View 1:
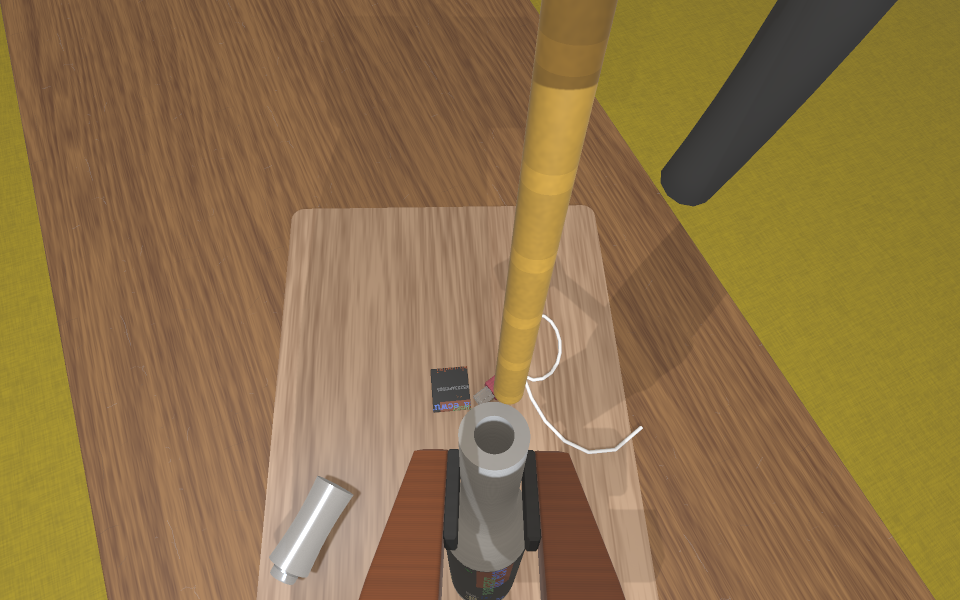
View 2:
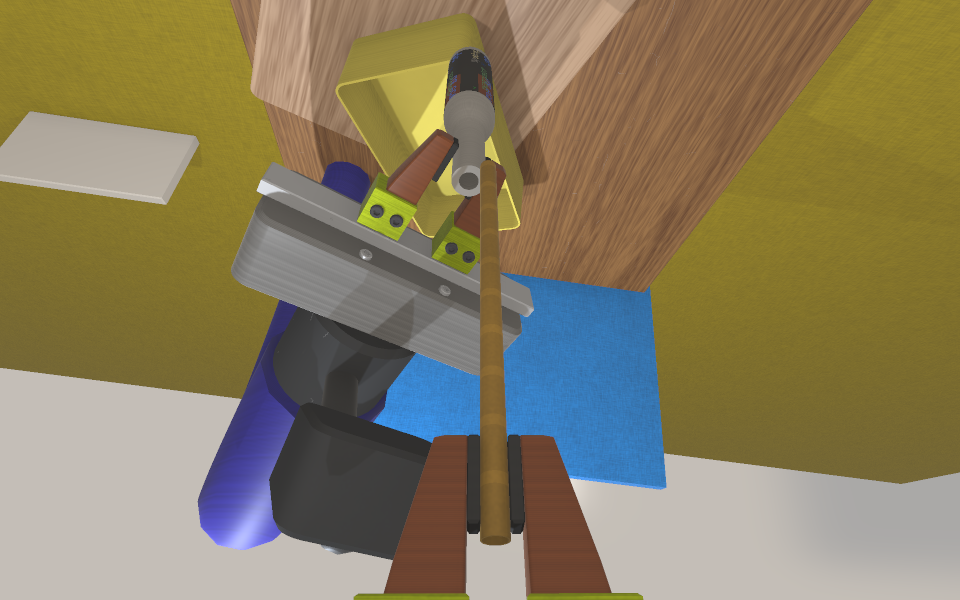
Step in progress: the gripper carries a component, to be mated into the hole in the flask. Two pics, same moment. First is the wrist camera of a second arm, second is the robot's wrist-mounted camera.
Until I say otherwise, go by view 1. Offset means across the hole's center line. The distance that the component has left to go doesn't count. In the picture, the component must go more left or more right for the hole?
More left
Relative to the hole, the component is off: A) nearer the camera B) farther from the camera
B
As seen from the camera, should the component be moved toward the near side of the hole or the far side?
near
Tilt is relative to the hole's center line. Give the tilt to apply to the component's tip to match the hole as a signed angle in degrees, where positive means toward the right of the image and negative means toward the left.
+1.5°
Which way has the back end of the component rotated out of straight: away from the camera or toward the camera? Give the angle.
Toward the camera, 2.9°
